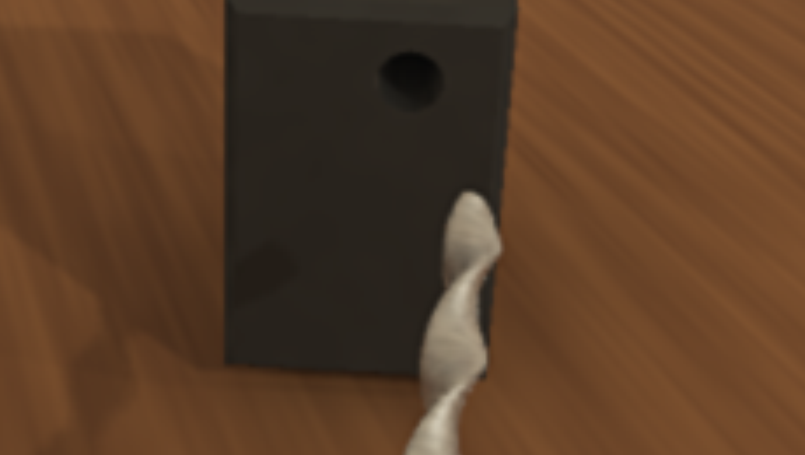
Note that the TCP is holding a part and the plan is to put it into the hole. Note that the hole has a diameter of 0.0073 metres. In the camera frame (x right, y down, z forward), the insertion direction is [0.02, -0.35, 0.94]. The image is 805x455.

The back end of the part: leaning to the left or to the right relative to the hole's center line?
left
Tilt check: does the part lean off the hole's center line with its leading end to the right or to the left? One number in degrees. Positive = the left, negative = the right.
-8
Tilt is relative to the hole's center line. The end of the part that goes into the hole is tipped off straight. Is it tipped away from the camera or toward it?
toward
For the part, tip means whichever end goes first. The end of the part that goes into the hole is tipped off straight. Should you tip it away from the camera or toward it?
away
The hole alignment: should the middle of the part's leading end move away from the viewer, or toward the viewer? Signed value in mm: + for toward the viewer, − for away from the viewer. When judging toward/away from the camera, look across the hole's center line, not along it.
5.2
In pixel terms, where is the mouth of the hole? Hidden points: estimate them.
(409, 82)
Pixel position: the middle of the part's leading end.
(477, 213)
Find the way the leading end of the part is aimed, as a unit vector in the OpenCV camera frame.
[0.15, -0.46, 0.88]
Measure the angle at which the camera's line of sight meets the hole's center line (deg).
27
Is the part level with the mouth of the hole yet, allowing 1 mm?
no
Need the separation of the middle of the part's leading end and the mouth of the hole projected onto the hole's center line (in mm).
17.8
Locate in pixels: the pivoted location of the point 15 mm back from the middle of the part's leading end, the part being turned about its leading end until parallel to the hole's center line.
(482, 308)
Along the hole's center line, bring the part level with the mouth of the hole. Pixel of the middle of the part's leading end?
(472, 124)
